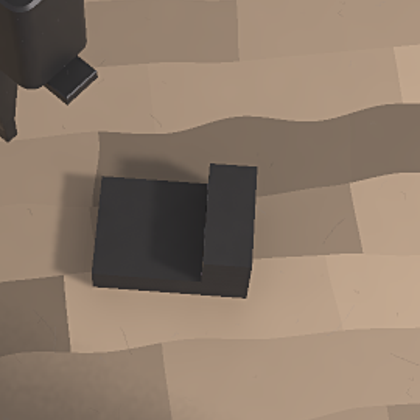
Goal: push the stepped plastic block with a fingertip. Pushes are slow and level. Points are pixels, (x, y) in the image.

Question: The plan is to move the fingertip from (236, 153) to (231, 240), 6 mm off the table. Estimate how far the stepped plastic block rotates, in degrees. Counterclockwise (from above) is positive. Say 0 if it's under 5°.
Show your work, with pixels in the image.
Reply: In the image, it goes mostly down.
The center of mass is at (189, 233). Projected to the push's height, it's at (188, 240).
The push's line passes right of the center of mass.
Pushing down, right of the center of mass, turns it clockwise.
Answer: -33
